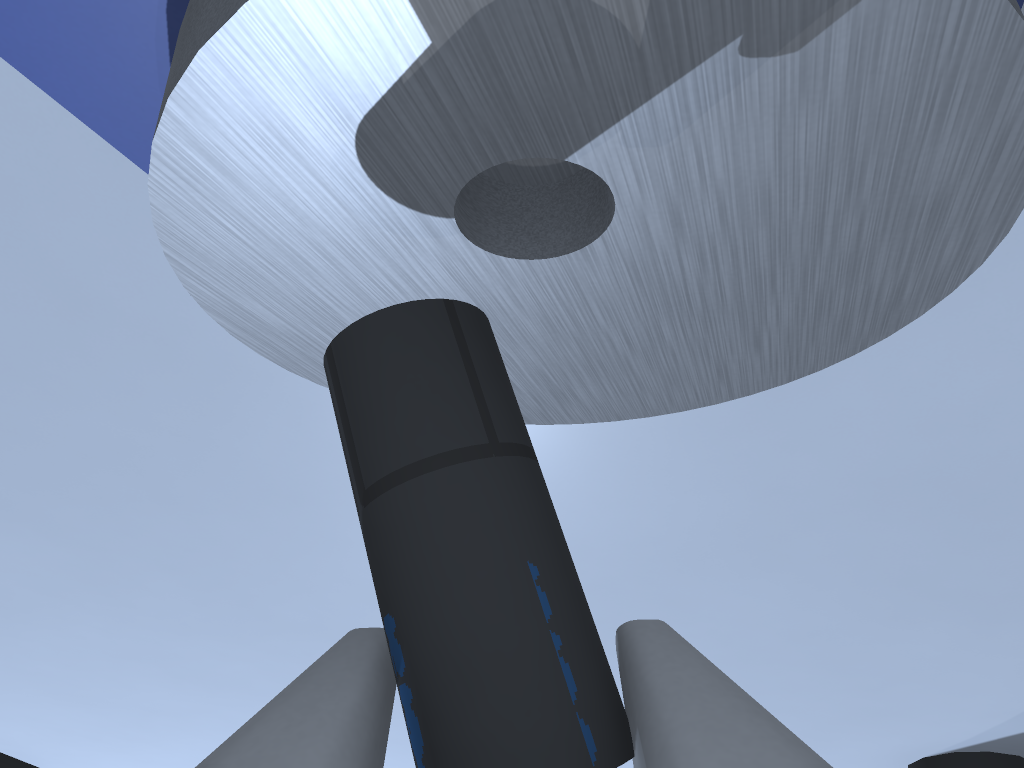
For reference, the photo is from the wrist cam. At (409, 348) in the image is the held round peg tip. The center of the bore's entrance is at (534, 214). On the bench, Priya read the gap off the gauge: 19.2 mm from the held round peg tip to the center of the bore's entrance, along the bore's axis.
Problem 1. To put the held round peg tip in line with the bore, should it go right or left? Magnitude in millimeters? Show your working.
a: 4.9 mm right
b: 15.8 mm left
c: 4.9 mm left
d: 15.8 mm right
Leading end at (409, 348), bore at (534, 214)
Gap along the axis ≈ 19.2 mm
Pushed straight in, it lands at (415, 218)
Its miss has a component of 119.5 px left
Scale that way ≈ 7.57 px/mm
Offset = 119.5 / 7.57 = 15.8 mm
Final answer: d

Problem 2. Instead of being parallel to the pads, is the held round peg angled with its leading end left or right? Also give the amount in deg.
Left, 16°

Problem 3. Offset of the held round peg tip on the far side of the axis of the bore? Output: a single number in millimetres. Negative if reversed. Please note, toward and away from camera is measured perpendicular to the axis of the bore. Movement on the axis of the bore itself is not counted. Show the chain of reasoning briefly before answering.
Leading end at (409, 348), bore at (534, 214)
Gap along the axis ≈ 19.2 mm
Pushed straight in, it lands at (415, 218)
Its miss has a component of 6.8 px away from the camera
Scale that way ≈ 4.72 px/mm
Offset = 6.8 / 4.72 = 1.4 mm
Final answer: 1.4

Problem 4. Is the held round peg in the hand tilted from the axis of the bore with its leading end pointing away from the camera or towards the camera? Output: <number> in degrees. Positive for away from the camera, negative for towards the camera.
2
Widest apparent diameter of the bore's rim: 161 px
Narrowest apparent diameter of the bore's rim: 101 px
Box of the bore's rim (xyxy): [454, 157, 614, 259]
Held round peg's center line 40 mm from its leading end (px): (508, 691)
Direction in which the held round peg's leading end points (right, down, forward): [-0.31, -0.87, 0.39]
